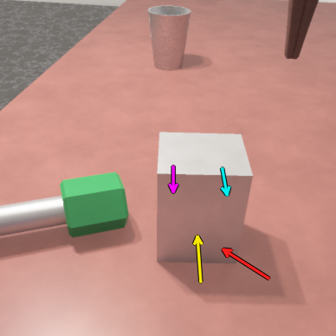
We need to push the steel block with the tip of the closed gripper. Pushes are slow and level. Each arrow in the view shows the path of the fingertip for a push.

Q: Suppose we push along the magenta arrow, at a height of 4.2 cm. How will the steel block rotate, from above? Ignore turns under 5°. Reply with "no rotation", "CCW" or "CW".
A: CCW
